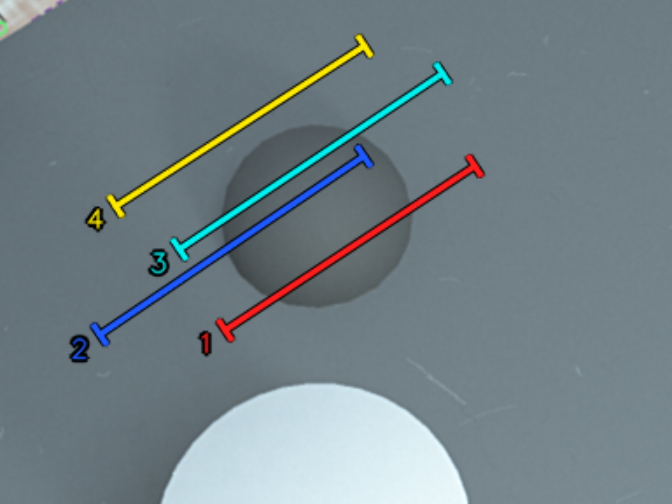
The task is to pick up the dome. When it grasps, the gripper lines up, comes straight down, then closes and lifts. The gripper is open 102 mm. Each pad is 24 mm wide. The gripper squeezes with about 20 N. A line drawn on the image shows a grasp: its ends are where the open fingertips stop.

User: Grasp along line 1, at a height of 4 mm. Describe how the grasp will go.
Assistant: It's held firmly, and lifts cleanly.
